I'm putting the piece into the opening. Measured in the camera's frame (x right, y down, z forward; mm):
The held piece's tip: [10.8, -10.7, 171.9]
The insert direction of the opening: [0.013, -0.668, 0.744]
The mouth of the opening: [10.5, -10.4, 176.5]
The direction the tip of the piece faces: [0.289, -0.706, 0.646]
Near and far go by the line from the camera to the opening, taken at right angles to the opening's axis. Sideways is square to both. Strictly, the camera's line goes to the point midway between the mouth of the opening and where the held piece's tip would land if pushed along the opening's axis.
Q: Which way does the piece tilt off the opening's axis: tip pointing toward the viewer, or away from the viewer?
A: toward
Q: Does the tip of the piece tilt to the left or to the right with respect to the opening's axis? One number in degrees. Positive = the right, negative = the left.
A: 16
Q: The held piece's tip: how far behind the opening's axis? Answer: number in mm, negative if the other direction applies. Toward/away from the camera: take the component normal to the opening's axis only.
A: -3.3
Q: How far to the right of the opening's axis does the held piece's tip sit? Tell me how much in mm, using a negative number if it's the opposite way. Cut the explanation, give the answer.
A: 0.6
